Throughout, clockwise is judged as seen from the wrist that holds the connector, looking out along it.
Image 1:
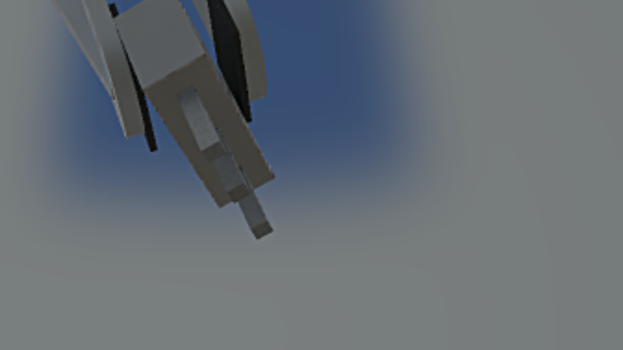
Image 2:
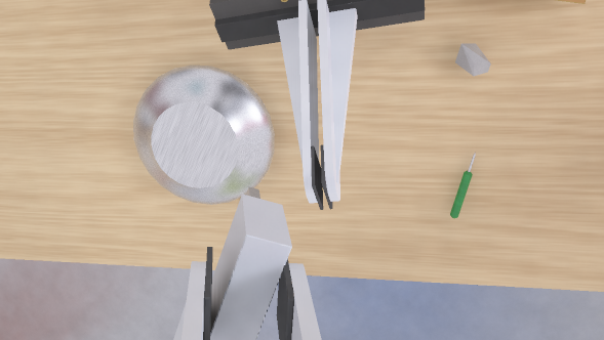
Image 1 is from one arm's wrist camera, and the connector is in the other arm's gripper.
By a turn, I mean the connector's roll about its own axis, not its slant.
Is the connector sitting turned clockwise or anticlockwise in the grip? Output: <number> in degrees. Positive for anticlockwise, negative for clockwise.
-15.8
